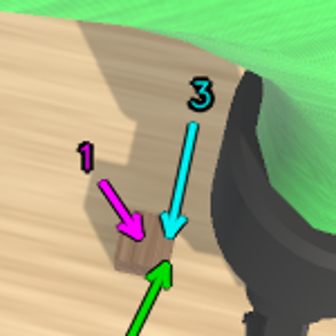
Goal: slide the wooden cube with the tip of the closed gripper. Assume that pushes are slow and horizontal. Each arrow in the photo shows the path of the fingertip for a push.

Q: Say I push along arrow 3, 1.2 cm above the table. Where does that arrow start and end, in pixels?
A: From (193, 125) to (169, 234)

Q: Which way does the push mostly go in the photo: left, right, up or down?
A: down

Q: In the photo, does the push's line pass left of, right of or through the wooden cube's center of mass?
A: Right of it

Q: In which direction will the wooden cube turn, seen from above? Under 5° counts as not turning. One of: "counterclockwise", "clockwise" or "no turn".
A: clockwise
